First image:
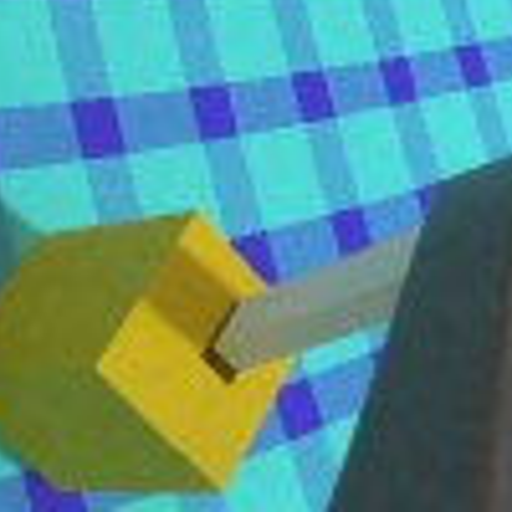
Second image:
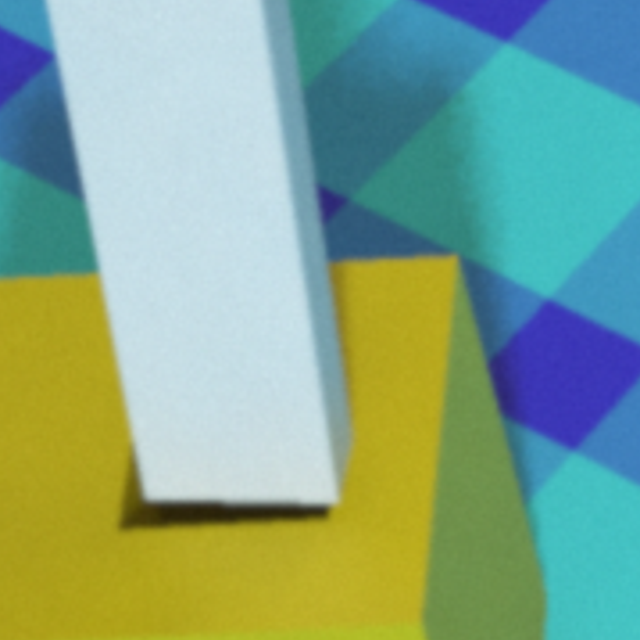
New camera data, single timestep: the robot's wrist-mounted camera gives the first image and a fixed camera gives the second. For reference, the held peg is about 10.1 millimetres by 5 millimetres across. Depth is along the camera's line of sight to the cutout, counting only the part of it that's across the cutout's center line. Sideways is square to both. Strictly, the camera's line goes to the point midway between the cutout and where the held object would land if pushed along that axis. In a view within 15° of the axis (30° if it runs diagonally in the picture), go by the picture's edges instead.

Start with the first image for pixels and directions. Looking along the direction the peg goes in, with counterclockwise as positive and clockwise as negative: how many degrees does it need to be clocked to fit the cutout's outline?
2°
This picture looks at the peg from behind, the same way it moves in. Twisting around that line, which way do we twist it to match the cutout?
Counterclockwise.
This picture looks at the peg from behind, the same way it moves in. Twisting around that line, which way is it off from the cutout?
Clockwise.
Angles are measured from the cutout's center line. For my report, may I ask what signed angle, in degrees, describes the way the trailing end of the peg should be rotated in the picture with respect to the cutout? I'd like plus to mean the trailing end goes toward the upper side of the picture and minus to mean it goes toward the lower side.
-9°
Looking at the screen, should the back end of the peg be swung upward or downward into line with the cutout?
downward
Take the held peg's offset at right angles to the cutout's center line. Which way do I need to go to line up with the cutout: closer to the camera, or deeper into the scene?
Closer to the camera.
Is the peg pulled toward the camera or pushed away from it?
pushed
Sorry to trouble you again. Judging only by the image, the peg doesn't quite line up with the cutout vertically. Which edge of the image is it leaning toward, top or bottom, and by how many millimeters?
Top, 0.8 mm
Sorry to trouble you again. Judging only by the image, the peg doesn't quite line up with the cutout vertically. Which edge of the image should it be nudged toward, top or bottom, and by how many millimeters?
Bottom, 0.8 mm
